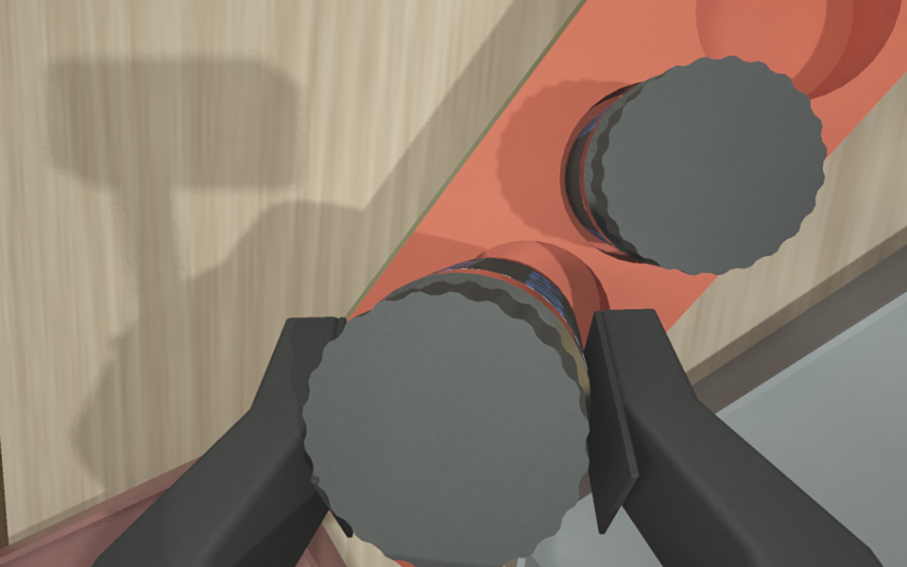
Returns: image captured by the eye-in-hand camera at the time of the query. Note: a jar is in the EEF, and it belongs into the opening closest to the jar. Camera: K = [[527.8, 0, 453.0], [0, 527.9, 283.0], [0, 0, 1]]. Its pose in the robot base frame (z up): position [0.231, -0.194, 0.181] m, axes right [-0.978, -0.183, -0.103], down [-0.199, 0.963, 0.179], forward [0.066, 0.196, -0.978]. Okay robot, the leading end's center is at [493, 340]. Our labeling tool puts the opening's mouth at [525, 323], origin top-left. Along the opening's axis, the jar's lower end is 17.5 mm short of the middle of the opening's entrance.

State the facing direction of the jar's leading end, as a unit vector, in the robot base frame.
[-0.10, 0.05, -0.99]
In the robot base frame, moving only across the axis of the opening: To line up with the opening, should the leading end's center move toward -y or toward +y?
-y
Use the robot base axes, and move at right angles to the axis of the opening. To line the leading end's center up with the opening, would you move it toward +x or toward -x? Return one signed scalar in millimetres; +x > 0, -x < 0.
-7.5
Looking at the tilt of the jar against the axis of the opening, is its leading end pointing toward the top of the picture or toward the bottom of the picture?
Down
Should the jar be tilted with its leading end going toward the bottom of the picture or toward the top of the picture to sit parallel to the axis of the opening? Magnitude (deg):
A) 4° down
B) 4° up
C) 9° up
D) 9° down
B
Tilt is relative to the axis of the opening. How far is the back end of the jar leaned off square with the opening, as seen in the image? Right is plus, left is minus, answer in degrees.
-5°
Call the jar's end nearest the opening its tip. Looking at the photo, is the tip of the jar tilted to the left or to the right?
To the right.
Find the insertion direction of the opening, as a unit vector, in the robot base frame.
[0.00, 0.00, -1.00]
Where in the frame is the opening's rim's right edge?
[611, 325]
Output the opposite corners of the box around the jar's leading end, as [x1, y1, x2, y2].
[420, 265, 570, 413]
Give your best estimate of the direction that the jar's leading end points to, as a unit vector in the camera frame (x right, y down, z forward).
[0.20, -0.11, 0.97]
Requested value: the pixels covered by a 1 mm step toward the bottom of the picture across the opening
3.9
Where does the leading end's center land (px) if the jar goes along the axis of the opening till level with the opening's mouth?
[495, 320]
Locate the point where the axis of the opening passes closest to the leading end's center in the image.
[528, 344]
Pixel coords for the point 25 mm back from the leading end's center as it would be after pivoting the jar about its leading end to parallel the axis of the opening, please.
[489, 381]
